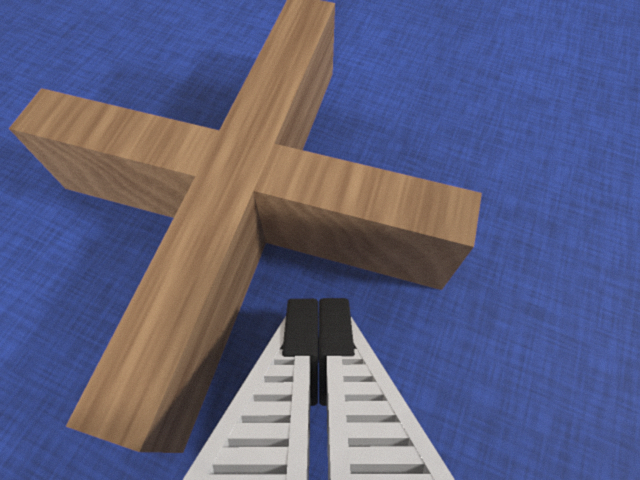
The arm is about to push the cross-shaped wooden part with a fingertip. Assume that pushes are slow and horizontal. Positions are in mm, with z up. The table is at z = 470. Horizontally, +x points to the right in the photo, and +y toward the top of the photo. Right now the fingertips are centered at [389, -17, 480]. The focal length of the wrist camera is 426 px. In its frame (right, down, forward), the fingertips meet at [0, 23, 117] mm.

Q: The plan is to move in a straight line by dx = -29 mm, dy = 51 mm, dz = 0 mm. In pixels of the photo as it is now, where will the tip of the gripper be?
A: [231, 170]

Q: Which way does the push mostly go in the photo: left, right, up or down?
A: up

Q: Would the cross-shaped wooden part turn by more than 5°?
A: No
